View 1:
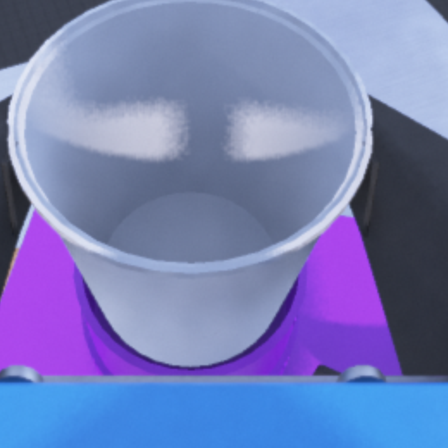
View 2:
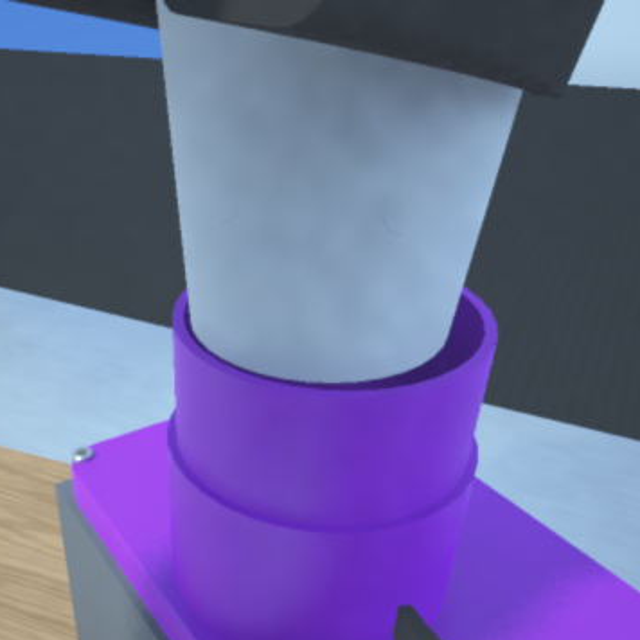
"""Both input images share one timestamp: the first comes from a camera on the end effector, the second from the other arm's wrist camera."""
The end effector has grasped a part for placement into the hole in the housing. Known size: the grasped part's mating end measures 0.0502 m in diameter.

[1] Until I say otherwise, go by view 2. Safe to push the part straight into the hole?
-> Yes. It's lined up and straight, so slide it straight in.
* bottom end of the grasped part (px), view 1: (190, 270)
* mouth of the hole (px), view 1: (190, 258)
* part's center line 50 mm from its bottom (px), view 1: (190, 167)
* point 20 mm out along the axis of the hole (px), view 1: (190, 222)
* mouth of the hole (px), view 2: (329, 313)
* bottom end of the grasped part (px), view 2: (316, 317)
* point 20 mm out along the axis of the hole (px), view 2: (338, 216)
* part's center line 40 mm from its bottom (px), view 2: (335, 105)
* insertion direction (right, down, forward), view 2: [0.04, 0.82, 0.57]
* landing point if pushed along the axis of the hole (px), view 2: (315, 318)
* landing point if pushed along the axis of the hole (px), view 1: (190, 271)
